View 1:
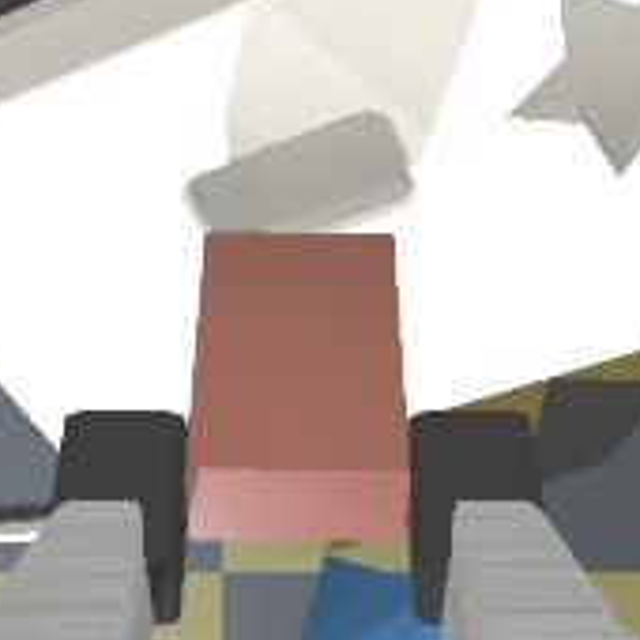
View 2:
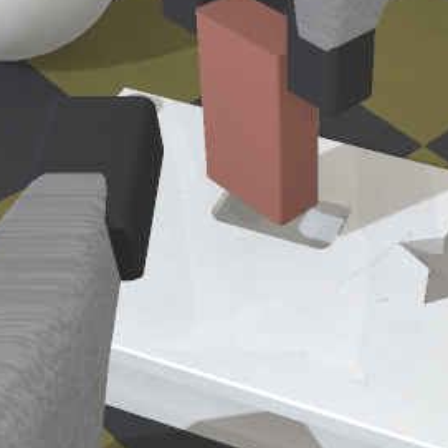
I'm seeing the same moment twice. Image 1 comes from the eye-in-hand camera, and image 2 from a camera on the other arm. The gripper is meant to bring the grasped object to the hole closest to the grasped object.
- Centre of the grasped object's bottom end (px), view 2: (261, 189)
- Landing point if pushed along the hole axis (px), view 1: (297, 222)
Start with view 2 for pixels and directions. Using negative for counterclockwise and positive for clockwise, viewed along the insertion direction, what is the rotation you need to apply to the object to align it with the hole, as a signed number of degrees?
-23°
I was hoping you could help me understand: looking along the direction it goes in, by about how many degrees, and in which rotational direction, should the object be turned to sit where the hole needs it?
23° counterclockwise
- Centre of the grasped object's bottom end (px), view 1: (299, 268)
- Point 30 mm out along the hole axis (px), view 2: (274, 58)
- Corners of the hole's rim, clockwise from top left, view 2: (240, 175), (351, 205), (326, 248), (211, 216)
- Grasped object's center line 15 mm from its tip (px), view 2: (259, 109)
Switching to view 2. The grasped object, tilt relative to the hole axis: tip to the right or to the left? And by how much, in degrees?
1° left
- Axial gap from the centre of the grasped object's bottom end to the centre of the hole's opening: 7 mm
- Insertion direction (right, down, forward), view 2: [-0.02, 0.75, 0.67]
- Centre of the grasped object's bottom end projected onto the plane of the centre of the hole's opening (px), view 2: (263, 220)
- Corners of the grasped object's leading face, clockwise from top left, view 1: (203, 232), (395, 232), (390, 303), (207, 303)
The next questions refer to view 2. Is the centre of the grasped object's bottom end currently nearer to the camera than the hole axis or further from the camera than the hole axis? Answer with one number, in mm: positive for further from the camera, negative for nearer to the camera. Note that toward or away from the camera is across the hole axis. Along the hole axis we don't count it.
-2
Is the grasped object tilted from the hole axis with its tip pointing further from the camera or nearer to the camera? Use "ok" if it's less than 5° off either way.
ok
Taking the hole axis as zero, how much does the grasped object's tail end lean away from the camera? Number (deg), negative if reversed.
4
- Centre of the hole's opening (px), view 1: (301, 191)
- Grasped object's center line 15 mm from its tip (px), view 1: (298, 378)
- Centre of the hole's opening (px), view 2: (282, 210)
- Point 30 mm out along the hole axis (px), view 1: (312, 428)
